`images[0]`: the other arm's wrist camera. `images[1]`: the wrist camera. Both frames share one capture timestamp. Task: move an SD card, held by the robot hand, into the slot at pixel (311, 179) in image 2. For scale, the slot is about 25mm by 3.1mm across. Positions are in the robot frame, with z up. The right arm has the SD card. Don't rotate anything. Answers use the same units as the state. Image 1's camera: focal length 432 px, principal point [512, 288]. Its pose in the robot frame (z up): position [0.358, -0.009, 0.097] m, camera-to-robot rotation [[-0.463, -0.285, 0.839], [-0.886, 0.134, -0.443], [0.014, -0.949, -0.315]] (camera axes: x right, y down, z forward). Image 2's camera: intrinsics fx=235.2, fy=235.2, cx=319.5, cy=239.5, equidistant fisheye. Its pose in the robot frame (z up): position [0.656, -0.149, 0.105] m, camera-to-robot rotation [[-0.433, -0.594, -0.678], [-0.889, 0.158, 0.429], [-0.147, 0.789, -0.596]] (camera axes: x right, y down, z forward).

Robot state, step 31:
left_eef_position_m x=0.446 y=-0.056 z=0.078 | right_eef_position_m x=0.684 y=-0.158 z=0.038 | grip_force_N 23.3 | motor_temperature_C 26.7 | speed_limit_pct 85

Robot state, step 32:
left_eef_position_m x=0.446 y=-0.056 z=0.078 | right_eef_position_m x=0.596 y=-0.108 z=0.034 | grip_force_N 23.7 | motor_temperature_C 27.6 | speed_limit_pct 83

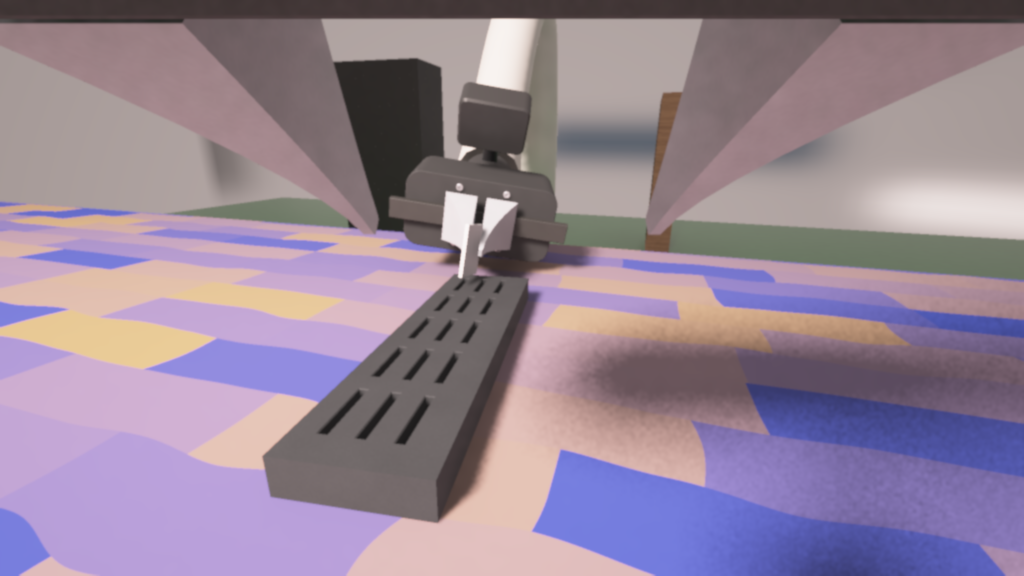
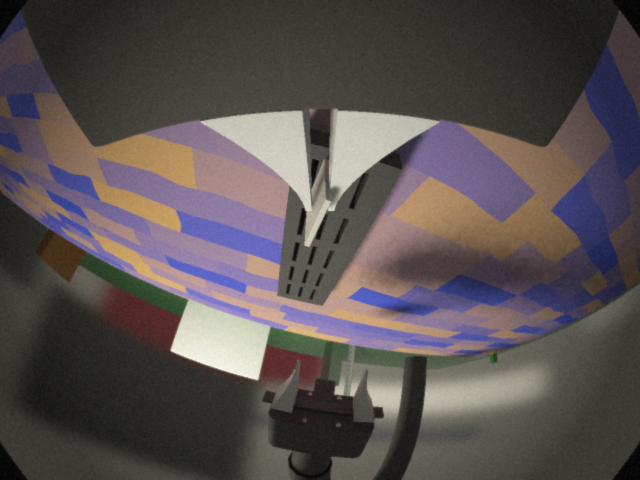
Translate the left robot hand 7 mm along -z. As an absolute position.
x=0.446 y=-0.056 z=0.071
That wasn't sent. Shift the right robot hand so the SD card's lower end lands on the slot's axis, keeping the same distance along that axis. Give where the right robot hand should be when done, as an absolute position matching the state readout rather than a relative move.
x=0.594 y=-0.103 z=0.034
